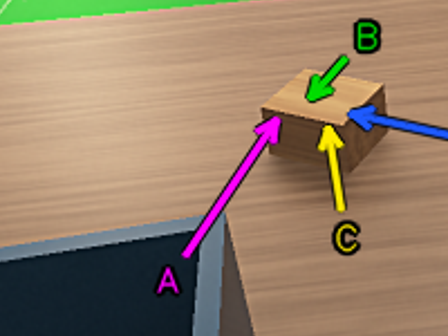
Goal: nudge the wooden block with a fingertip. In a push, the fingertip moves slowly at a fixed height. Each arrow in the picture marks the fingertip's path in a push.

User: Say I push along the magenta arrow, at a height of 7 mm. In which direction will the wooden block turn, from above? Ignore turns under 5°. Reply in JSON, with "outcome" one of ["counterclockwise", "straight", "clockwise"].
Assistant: {"outcome": "clockwise"}
